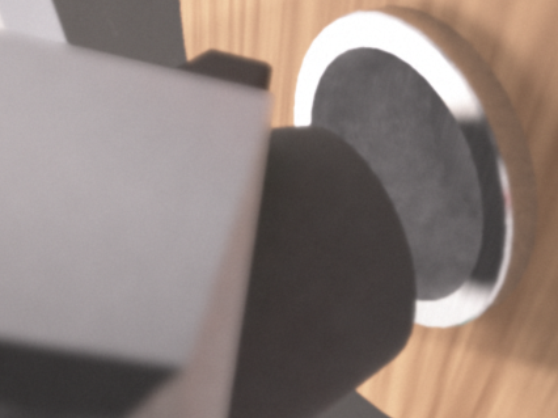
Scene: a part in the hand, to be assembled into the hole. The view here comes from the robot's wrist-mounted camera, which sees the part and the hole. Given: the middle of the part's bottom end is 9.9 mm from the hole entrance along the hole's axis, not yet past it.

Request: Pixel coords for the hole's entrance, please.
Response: [385, 179]
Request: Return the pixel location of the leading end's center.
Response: [330, 248]
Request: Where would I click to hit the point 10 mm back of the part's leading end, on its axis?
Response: [254, 279]
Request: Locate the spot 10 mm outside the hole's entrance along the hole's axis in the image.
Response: [318, 204]
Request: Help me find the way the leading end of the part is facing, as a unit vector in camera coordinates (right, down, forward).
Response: [0.71, -0.28, 0.64]
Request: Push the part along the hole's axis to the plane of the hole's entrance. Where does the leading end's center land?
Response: [395, 220]
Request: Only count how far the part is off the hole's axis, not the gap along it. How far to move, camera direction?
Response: 1.4 mm toward the camera.
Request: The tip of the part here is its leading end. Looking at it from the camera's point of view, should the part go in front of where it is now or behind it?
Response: front
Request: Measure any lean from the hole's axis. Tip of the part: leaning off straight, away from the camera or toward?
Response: Away
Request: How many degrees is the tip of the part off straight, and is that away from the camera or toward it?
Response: 2°, away from the camera
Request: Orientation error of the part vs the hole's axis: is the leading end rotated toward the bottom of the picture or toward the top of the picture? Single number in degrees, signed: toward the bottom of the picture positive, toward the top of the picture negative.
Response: 1
